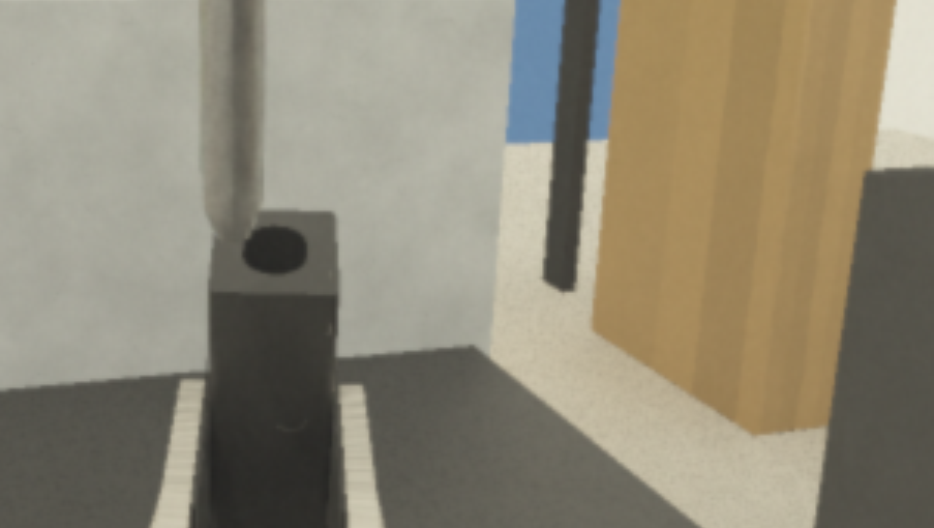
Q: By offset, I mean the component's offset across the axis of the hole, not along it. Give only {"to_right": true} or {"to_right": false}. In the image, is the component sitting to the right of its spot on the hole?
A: {"to_right": false}

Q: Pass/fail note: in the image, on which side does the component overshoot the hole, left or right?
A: Left

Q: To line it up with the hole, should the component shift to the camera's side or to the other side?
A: the other side

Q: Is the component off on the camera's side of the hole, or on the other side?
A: the camera's side
